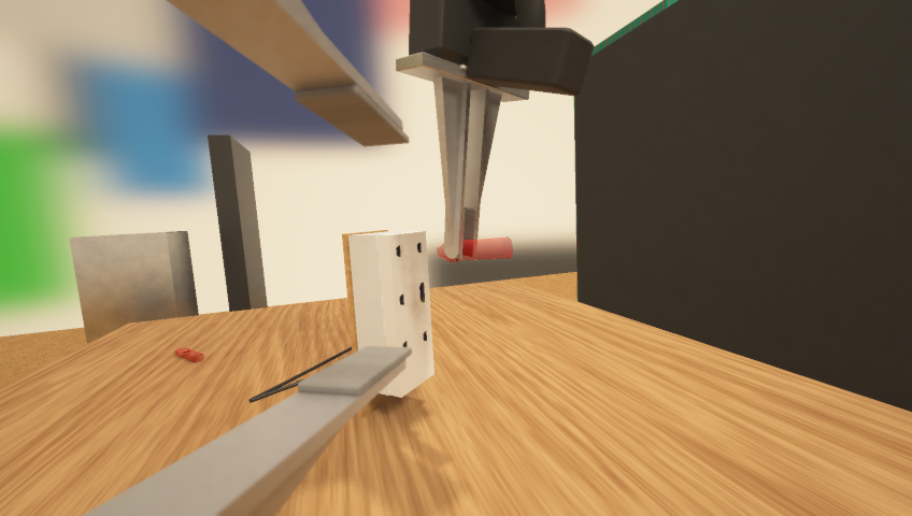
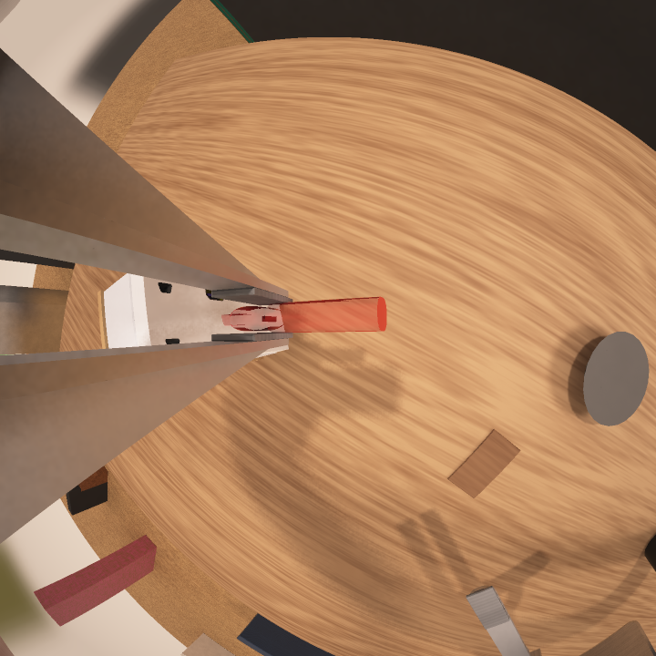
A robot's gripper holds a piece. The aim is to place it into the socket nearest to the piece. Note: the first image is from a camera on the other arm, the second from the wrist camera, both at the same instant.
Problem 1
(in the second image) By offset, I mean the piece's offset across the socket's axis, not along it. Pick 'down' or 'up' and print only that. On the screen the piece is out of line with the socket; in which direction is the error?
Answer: up
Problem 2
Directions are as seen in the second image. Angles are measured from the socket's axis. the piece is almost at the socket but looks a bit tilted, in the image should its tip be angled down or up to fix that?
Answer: its tip should be angled down.
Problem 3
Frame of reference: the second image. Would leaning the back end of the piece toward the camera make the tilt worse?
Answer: Yes
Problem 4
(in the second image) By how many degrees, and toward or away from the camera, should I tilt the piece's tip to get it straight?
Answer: 6.8 degrees, toward the camera.
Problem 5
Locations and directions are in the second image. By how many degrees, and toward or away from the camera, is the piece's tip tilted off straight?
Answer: 6.8 degrees, away from the camera.
